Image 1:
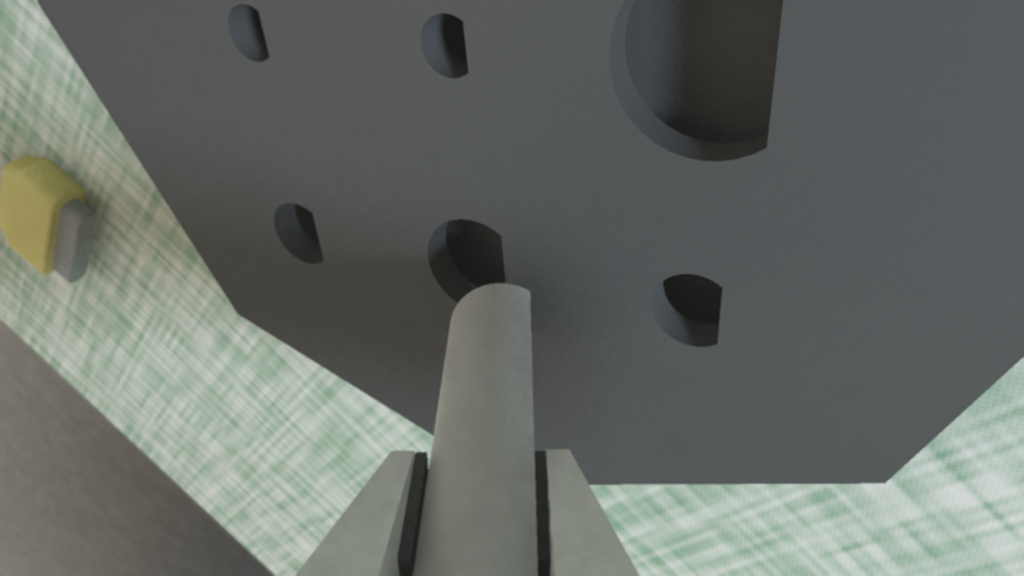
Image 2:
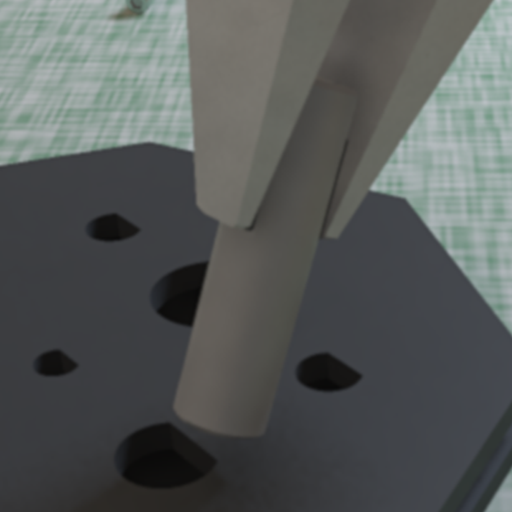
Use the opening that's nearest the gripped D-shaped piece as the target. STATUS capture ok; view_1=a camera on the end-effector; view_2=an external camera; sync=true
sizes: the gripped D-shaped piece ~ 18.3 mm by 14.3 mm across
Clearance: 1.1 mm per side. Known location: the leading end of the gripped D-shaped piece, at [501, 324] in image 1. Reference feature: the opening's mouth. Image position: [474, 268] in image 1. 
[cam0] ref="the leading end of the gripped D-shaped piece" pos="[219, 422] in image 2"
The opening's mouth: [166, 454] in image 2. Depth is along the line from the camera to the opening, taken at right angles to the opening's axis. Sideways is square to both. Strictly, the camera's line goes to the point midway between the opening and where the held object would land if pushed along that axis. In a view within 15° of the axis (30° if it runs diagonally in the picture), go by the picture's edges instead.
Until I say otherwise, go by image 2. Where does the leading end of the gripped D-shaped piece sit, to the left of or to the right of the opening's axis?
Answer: Right
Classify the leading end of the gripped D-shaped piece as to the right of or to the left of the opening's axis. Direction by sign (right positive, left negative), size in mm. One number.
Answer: 10.6
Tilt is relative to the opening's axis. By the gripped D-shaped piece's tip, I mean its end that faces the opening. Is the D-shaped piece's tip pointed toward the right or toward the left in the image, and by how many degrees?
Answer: Toward the left, 19°
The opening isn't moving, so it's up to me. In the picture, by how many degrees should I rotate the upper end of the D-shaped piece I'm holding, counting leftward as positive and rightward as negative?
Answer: 19°
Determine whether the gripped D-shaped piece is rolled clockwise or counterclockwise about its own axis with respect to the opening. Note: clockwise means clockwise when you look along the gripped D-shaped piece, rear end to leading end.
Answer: Clockwise
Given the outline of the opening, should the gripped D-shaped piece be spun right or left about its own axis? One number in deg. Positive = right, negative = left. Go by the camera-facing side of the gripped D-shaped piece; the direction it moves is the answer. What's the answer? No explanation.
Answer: 2
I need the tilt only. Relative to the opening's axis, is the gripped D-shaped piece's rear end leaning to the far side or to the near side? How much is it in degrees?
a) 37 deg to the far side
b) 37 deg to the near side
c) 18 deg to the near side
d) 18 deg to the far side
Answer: d
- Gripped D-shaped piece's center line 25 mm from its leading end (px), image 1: [498, 410]
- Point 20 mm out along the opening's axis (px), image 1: [418, 327]
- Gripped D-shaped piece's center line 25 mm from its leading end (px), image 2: [252, 298]
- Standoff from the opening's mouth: 7.0 mm
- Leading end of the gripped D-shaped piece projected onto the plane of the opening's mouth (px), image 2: [221, 451]
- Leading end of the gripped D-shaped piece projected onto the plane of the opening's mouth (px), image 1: [518, 304]
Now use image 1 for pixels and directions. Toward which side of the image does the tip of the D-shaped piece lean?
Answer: Left
